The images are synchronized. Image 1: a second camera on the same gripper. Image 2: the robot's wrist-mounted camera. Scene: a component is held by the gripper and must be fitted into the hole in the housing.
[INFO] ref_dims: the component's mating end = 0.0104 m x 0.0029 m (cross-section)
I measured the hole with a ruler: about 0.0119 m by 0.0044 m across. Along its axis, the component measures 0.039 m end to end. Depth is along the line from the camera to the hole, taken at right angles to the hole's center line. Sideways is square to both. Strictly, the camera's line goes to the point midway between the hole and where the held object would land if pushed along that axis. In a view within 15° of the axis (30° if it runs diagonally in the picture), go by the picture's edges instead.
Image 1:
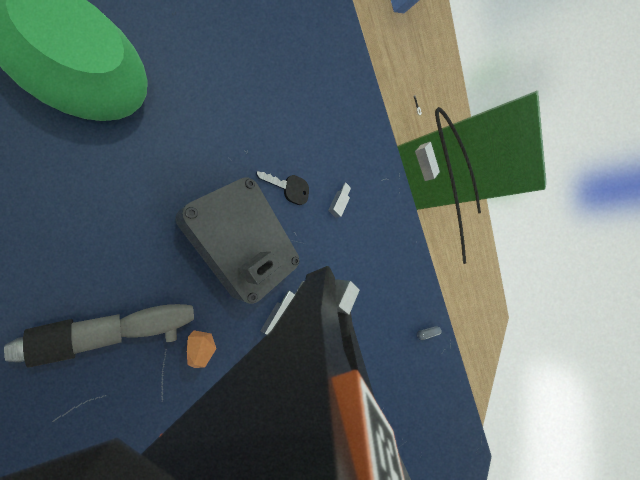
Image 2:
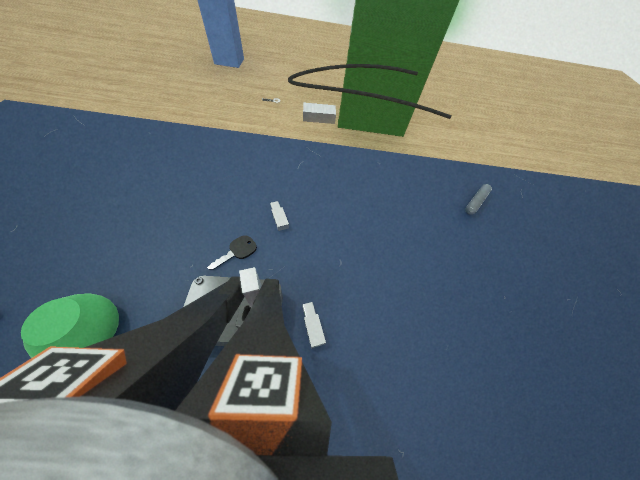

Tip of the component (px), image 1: (300, 289)
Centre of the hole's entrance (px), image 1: (265, 267)
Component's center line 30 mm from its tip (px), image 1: (336, 295)
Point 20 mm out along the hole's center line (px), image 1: (281, 268)
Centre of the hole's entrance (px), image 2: (246, 313)
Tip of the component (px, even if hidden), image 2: (259, 303)
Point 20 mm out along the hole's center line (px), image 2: (240, 305)
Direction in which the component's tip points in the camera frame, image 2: [-0.11, 0.52, 0.85]
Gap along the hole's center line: 27 mm
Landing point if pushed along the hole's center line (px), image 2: (265, 314)
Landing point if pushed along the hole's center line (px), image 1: (276, 284)
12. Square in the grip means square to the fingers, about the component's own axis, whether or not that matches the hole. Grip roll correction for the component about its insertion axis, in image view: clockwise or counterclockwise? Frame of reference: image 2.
clockwise
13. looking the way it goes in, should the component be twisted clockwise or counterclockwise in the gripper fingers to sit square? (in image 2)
clockwise
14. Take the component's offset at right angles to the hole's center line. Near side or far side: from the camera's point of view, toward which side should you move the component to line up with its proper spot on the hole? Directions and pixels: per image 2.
Far side
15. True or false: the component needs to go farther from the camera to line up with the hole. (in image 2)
True
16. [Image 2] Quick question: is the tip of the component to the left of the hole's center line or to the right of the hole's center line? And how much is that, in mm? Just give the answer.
Right, 11 mm
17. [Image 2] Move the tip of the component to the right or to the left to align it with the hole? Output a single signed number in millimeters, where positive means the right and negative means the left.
-11
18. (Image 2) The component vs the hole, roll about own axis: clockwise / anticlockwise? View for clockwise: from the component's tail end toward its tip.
Anticlockwise
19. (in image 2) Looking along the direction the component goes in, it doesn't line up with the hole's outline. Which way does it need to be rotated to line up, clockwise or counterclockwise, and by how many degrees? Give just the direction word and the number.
clockwise 19.2
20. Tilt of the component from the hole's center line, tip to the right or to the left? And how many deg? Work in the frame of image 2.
Left, 0.1 degrees
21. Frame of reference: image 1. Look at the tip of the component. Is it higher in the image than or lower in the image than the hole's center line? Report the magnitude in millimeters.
Lower, 10 mm
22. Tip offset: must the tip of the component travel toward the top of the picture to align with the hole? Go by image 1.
Yes
